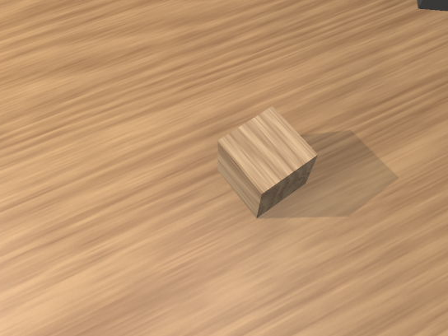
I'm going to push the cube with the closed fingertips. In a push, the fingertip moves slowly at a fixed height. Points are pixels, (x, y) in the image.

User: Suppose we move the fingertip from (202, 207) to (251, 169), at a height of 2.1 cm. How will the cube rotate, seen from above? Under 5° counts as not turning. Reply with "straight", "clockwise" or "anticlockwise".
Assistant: straight
